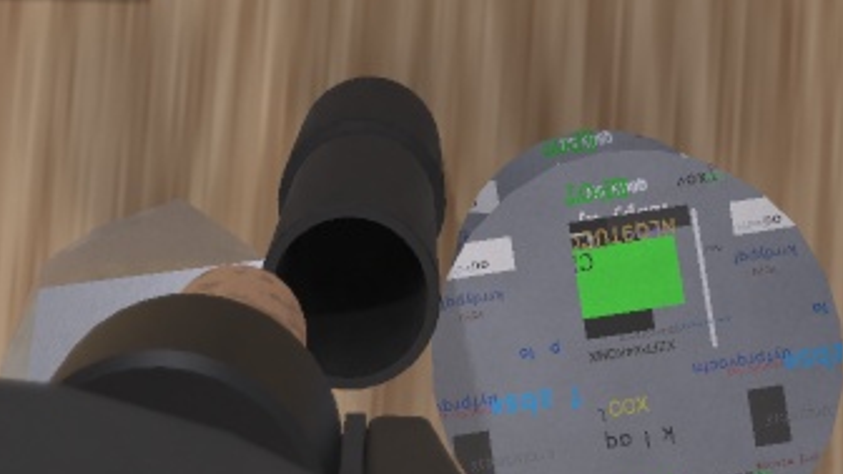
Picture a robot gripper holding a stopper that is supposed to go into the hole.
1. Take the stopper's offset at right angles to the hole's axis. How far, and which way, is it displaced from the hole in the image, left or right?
13 mm left

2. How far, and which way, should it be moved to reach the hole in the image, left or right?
13 mm right

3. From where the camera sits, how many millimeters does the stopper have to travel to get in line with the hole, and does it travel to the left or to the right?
13 mm, to the right
